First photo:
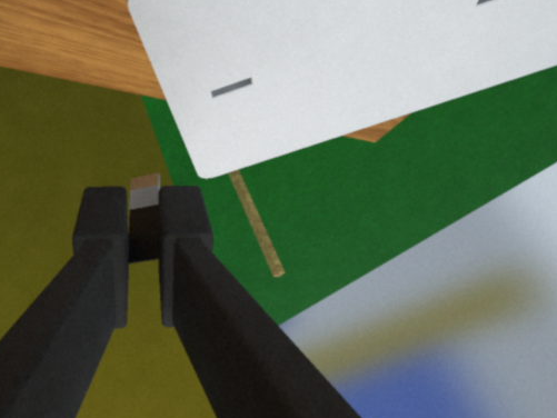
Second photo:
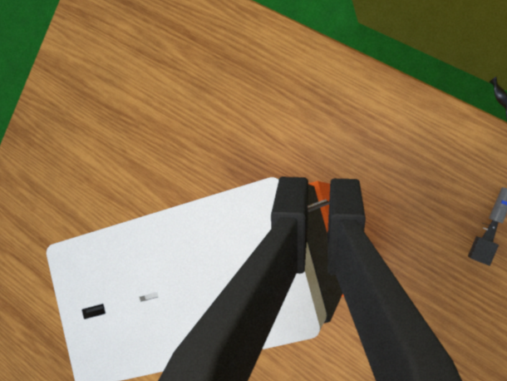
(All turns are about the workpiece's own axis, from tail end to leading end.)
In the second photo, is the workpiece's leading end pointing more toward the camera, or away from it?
away

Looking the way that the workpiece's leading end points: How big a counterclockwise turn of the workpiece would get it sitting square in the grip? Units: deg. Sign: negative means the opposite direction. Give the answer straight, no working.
-22.2
